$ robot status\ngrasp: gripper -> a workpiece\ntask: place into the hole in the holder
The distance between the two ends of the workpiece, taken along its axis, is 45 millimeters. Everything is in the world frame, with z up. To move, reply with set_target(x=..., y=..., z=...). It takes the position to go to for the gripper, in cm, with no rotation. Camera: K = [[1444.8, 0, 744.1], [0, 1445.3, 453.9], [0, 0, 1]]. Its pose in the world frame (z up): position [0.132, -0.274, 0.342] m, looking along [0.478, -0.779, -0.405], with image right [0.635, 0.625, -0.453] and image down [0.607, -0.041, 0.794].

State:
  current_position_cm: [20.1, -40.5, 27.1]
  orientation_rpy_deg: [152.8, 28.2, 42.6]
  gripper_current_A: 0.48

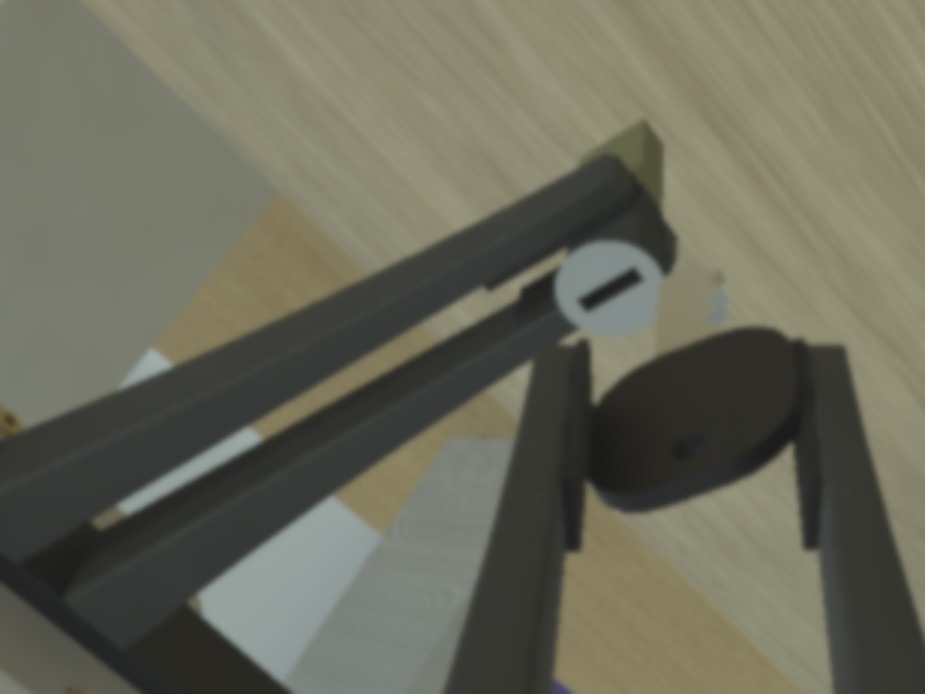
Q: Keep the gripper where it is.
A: set_target(x=20.1, y=-40.5, z=27.1)
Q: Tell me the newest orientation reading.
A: [152.8, 28.2, 42.6]
